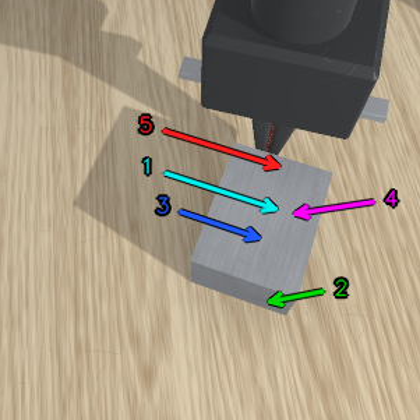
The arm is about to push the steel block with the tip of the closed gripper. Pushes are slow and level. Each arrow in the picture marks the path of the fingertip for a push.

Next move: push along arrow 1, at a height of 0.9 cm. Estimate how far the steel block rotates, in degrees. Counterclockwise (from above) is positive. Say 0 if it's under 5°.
-36
